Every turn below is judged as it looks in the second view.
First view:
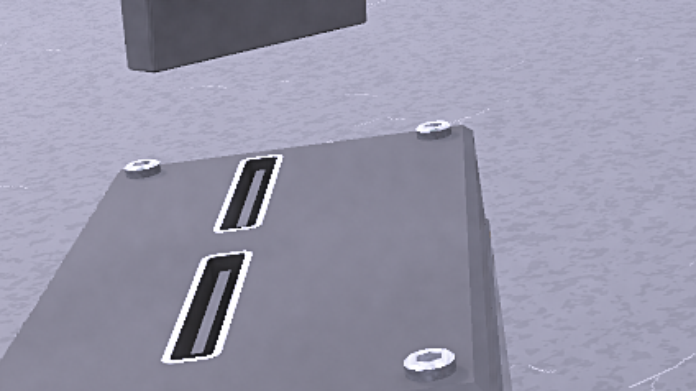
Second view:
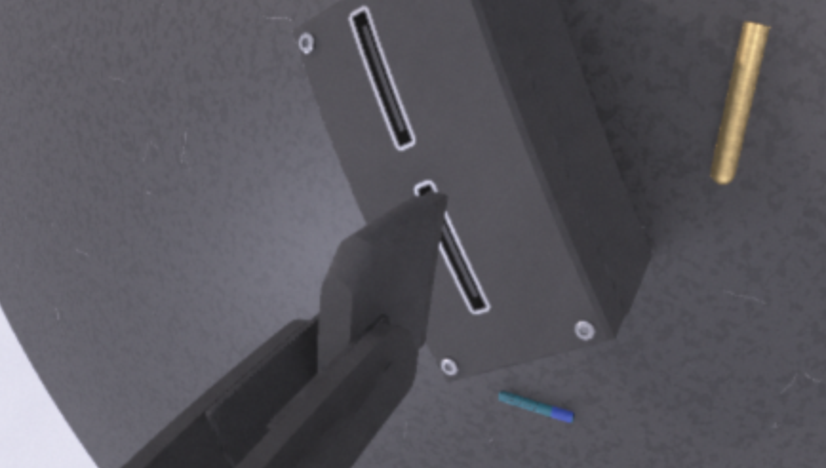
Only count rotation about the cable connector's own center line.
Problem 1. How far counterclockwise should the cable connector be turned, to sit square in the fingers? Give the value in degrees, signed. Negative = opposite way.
19
